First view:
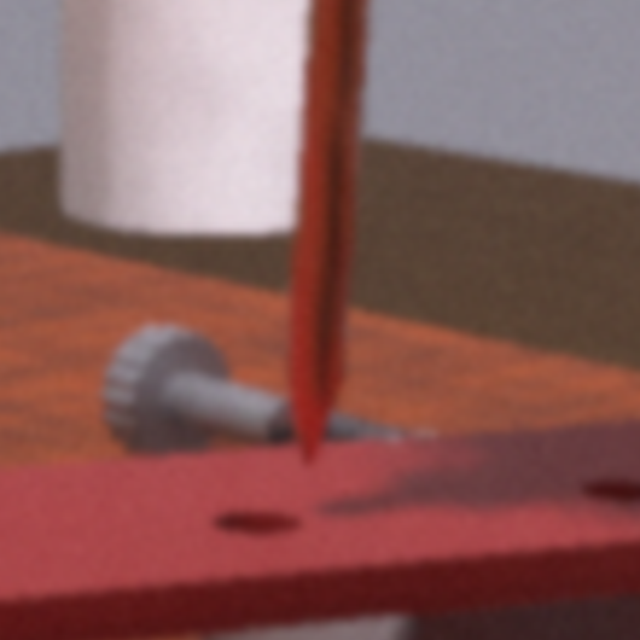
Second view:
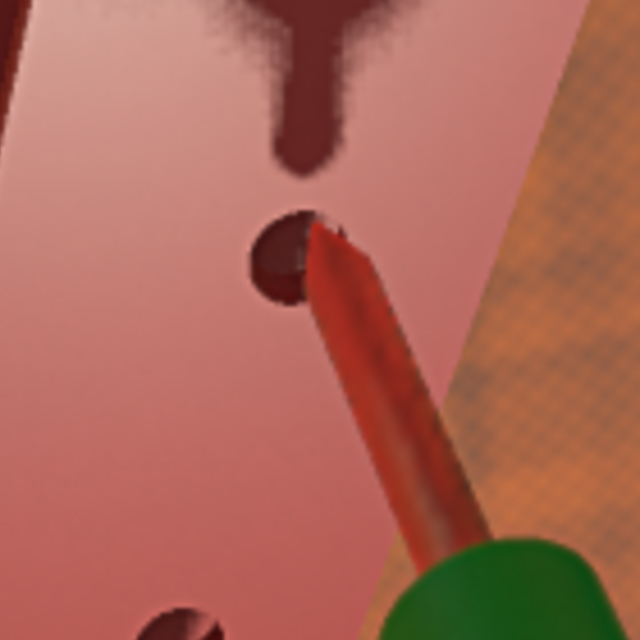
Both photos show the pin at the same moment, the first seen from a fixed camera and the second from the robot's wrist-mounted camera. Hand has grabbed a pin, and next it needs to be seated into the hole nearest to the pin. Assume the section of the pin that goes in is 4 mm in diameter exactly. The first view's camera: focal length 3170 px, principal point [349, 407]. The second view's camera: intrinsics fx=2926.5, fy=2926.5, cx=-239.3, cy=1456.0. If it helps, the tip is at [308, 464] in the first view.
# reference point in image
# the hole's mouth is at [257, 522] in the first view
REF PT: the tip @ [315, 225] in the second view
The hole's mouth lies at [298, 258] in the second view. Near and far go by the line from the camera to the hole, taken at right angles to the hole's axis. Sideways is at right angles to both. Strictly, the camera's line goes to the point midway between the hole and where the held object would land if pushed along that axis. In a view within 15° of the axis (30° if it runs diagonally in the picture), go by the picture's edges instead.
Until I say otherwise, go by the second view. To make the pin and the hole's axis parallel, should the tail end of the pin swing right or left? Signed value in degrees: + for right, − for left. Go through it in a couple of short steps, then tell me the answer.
Tip at [315, 225]
30 mm back along its center line: [448, 538]
If it were straight, that would be at [401, 537]
The difference has a component of 45.5 px right
At about 21.05 px/mm, that's 45.5 / 21.05 = 2.2 mm
Its tail end leans asin(2.2 / 30) = 4° that way, so its tip points left
Final answer: -4
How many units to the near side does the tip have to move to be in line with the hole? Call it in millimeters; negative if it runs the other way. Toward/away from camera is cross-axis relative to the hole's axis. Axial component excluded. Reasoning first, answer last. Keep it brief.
The second view: tip at [315, 225], hole at [298, 258]
The first view: tip at [308, 464], hole at [257, 522]
Let g be the gap along the axis, d the offset away from the second view's camera, and s the offset to the right in the second view
s ≈ 1.4 mm
In the second view it looks -1.3 mm out along the axis: 0.51 g + 0.86 d - 0.01 s = -1.3
In the first view it looks 3.9 mm out along the axis: 0.96 g - 0.21 d - 0.16 s = 3.9
Solving: g = 3.5 mm, d = -3.6 mm
Final answer: -3.6
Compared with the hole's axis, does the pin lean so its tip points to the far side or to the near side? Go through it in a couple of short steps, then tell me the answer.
If it were straight, the pin would be seen about 30° from end-on
It's seen about 33° from end-on
Its tail end leans 33 - 30 = 3° to the far side, so its tip points to the near side
Final answer: Near side
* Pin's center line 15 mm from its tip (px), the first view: [323, 242]
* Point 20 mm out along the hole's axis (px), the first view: [264, 219]
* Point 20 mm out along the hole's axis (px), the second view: [349, 454]
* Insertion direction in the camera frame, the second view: [-0.02, -0.78, 0.63]
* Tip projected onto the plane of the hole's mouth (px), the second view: [307, 194]
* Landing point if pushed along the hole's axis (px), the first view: [307, 515]
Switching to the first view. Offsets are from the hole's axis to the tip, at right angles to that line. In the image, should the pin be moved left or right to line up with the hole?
Left
